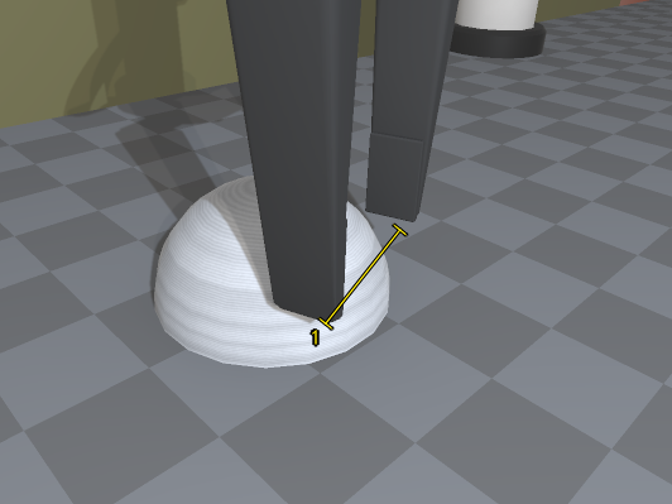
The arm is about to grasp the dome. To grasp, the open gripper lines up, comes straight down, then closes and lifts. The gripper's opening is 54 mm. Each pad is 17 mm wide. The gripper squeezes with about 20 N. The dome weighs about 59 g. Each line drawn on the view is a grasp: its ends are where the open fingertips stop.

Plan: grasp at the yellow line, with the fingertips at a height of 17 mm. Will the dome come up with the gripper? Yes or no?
No
